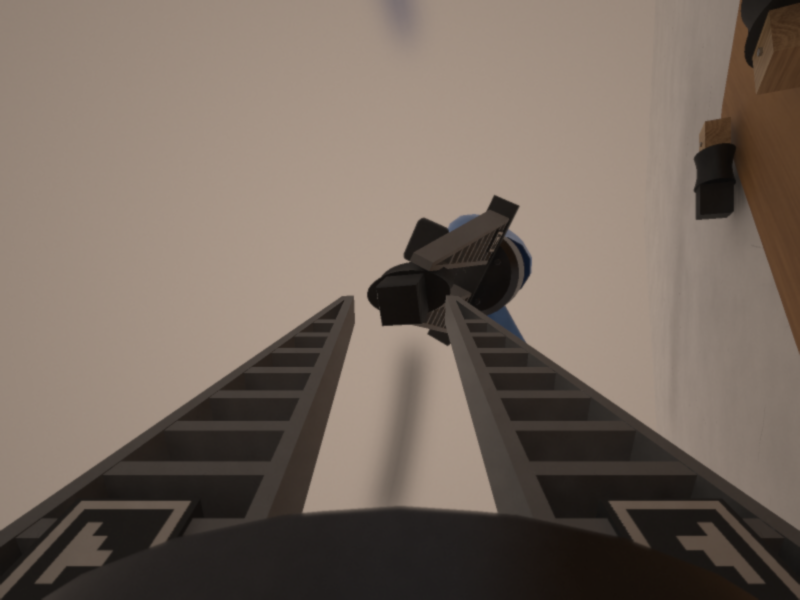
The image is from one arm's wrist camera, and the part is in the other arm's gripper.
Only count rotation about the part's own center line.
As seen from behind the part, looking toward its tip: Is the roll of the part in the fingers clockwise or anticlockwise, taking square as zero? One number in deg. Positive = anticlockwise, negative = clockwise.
-30
